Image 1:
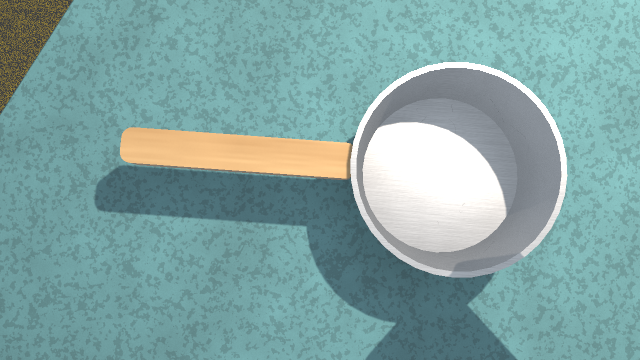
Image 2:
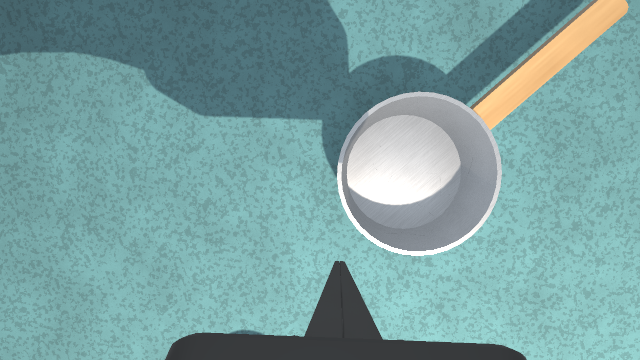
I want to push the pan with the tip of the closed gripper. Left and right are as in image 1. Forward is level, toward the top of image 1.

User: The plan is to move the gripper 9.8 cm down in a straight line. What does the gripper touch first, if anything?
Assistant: Nothing
